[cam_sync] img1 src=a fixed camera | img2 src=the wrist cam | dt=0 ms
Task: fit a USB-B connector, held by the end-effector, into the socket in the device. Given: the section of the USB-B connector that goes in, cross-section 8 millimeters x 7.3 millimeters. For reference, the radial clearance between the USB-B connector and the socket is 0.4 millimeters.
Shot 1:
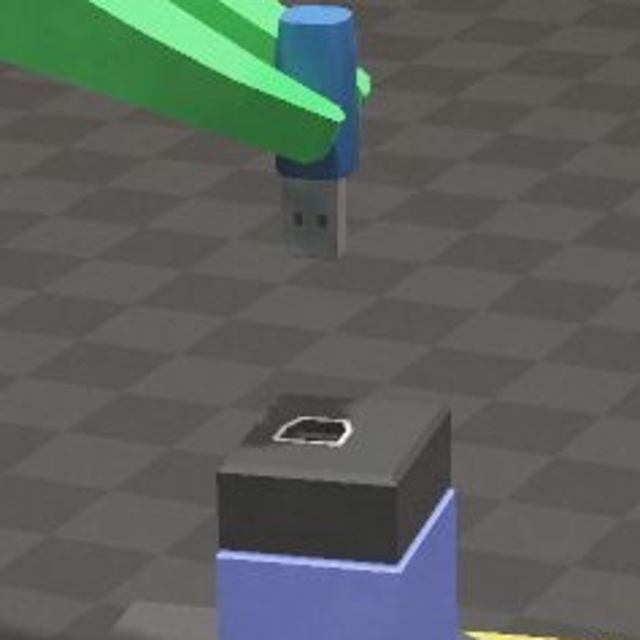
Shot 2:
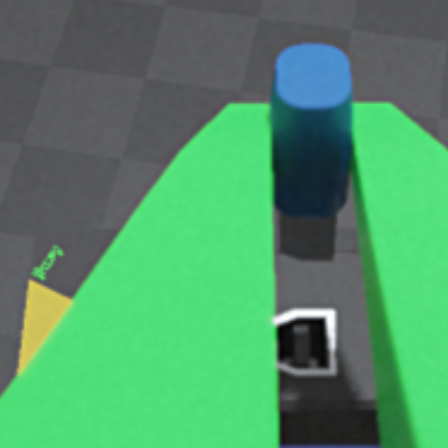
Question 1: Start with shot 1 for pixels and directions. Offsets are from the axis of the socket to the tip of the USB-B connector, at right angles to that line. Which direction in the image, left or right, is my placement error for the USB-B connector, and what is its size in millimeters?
Right, 1 mm

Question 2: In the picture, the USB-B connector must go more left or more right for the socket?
More left

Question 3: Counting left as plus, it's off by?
-1 mm
